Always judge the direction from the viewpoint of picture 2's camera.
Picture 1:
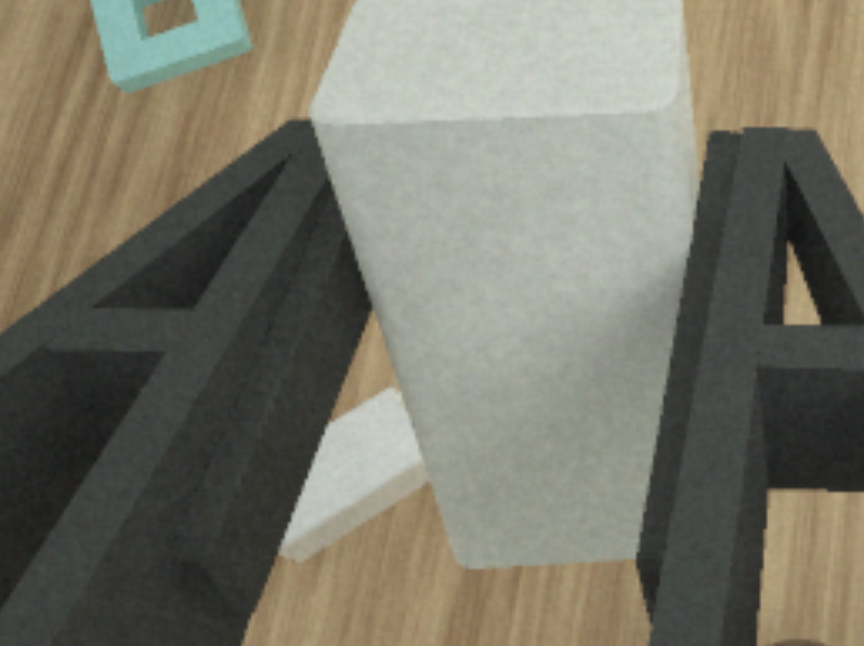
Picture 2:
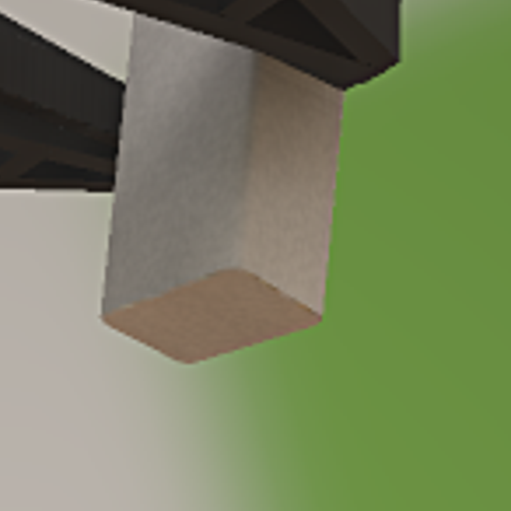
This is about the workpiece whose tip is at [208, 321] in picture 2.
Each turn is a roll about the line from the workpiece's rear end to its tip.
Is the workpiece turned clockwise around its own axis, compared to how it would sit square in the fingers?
yes
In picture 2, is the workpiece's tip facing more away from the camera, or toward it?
toward
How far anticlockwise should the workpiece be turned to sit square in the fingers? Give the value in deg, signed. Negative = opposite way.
7
